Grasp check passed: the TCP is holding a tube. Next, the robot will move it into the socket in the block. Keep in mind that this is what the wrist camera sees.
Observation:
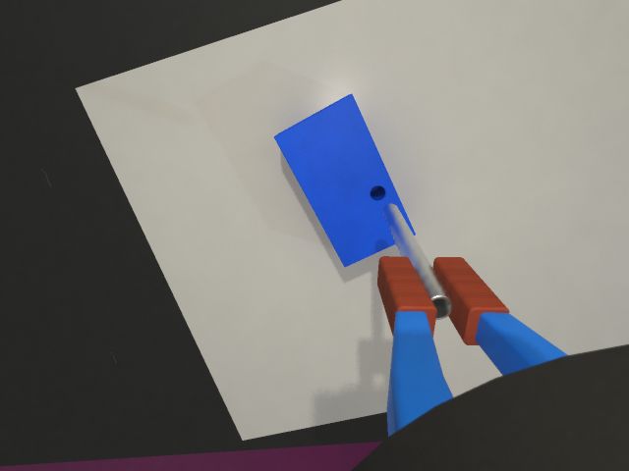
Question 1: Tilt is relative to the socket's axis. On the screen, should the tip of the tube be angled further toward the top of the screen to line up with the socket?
No

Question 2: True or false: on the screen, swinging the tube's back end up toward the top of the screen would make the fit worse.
False

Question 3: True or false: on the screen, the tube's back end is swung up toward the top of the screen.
False

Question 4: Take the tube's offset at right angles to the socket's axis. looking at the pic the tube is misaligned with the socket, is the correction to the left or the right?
to the left

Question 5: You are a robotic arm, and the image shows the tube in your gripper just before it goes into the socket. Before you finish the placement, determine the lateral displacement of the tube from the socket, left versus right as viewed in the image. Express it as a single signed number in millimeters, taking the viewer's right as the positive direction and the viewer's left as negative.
+1 mm

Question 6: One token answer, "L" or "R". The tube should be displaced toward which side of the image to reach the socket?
L
